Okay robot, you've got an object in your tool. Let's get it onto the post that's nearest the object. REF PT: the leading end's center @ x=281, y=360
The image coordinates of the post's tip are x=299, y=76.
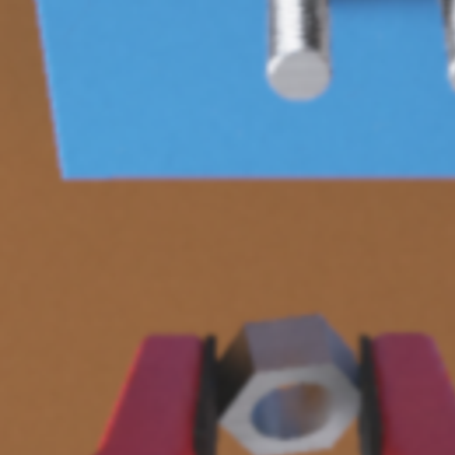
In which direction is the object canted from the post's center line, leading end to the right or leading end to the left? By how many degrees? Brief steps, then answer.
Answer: Leading end at x=281, y=360
10 mm back along its center line: x=296, y=421
If it were straight, that would be at x=281, y=422
The difference has a component of 14.7 px to the right
At about 8.28 px/mm, that's 14.7 / 8.28 = 1.8 mm
Its back end leans asin(1.8 / 10) = 10° that way, so its leading end points to the left
Answer: left, 10°
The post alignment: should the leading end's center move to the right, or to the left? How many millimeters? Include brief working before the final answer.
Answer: Leading end at x=281, y=360, post at x=299, y=76
Gap along the axis ≈ 57.5 mm
Pushed straight on, it lands at x=281, y=76
Its miss has a component of 18.5 px to the left
Scale that way ≈ 6.59 px/mm
Offset = 18.5 / 6.59 = 2.8 mm
Answer: right, 2.8 mm
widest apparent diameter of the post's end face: 63 px
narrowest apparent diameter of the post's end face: 50 px
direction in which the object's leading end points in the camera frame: [-0.17, -0.73, 0.66]
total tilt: 10°
